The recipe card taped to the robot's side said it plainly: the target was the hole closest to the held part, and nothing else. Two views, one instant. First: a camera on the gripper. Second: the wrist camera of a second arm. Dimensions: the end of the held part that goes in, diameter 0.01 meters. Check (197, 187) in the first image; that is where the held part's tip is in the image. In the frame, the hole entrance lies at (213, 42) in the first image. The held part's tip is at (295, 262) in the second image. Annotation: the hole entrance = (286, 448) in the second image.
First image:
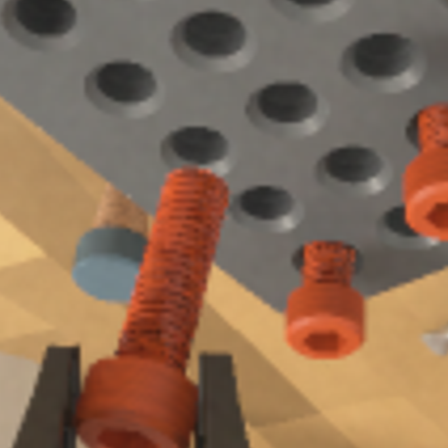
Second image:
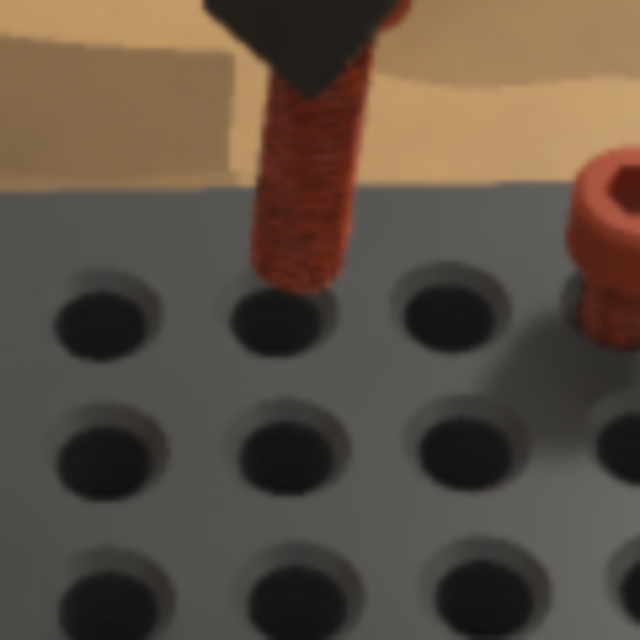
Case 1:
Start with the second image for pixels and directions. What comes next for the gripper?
Swing the held part's rear end 3.3° left and 5.6° to the near side, pivoting on its leading end. Then push it straight in.
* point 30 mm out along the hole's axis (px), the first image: (196, 183)
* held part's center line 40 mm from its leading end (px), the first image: (134, 422)
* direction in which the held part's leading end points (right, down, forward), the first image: [0.22, -0.71, 0.67]
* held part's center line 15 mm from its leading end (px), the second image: (310, 149)
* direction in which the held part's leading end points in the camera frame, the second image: [-0.11, 0.70, 0.71]
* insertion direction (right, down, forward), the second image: [-0.05, 0.63, 0.77]
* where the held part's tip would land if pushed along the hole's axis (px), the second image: (286, 450)
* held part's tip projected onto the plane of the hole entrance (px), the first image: (215, 41)
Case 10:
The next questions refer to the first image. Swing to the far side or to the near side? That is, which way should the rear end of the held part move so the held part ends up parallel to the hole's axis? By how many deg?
near side, 0.9°
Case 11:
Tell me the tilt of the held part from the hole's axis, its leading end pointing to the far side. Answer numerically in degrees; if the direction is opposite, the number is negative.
-0.9
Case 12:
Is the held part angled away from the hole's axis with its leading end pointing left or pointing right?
right
